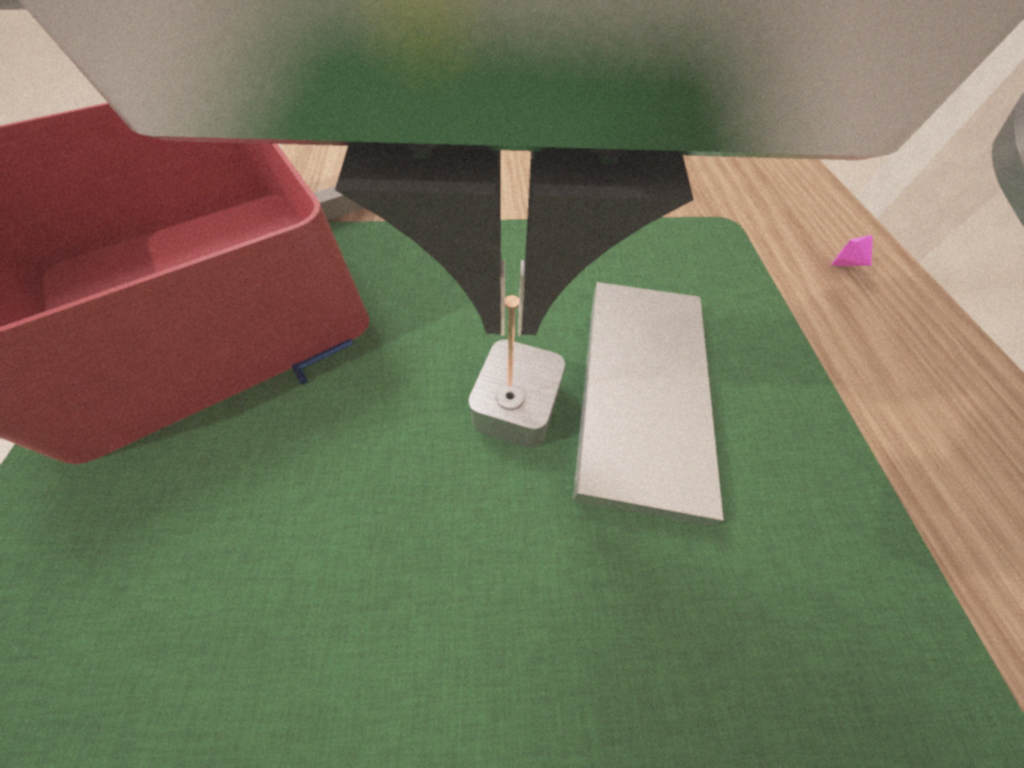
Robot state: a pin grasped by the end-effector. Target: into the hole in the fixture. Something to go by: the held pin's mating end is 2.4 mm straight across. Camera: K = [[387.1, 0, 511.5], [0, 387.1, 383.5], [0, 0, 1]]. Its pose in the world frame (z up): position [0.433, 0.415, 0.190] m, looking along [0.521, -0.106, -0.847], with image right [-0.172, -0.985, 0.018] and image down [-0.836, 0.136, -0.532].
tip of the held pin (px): (509,388)
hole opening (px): (510,395)
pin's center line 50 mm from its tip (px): (511,316)
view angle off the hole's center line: 30°
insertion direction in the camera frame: [-0.02, 0.53, 0.85]
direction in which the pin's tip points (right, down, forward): [-0.02, 0.53, 0.85]
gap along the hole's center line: 7.6 mm
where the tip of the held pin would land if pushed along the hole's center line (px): (509,396)
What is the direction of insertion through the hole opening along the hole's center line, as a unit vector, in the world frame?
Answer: [0.00, 0.00, -1.00]
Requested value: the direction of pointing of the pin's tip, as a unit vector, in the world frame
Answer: [0.00, 0.00, -1.00]
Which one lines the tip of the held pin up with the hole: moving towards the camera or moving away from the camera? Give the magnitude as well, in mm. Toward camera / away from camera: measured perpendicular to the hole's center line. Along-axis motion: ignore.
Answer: away, 0.4 mm
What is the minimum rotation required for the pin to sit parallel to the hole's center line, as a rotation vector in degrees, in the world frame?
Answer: [0, 0, 0]
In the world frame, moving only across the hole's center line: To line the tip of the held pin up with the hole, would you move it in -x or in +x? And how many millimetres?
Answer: +x, 0.3 mm
